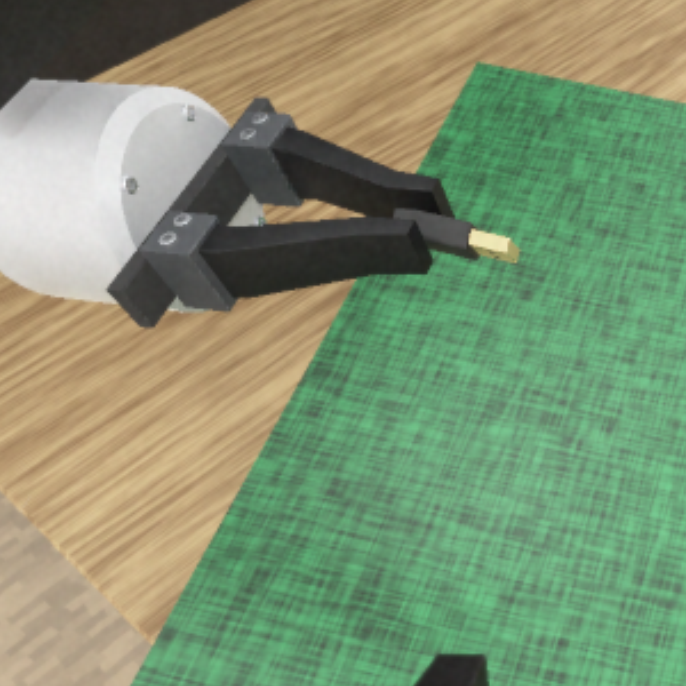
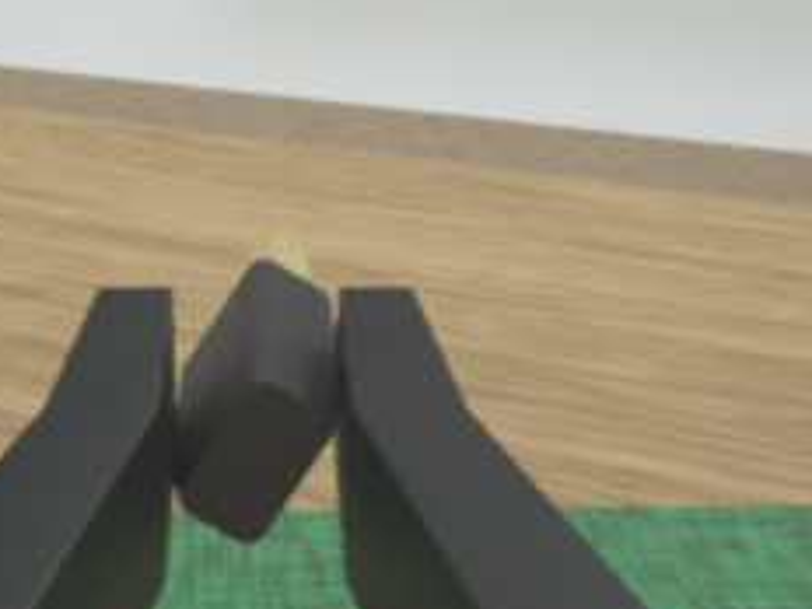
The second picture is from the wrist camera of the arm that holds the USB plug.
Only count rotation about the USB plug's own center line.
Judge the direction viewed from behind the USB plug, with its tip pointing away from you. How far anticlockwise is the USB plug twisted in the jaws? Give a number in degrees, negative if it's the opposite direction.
-31.7

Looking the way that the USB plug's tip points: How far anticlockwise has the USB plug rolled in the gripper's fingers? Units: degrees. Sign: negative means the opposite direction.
-31.7

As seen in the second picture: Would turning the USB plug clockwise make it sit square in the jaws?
no

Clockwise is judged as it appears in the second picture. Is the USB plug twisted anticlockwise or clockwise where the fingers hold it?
clockwise
